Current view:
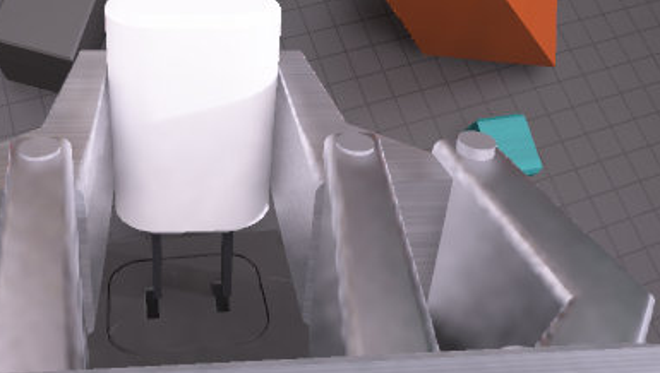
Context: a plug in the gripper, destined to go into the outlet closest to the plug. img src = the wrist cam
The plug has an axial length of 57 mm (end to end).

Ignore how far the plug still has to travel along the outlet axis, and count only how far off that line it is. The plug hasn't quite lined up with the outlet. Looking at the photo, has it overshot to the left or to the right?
It has overshot to the right.
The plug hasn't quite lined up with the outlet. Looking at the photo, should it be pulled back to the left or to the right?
It should be pulled back to the left.
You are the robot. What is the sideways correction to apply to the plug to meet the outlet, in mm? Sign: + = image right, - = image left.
-1.0 mm
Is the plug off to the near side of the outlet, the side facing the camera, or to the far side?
far
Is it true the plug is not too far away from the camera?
No
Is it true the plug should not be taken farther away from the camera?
Yes
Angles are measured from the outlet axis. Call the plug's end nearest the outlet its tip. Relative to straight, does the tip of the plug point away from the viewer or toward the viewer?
toward
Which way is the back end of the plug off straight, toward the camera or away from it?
Away from the camera, by 2.7°.
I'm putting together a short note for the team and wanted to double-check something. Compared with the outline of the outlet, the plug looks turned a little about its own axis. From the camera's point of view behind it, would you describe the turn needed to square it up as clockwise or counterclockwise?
Counterclockwise
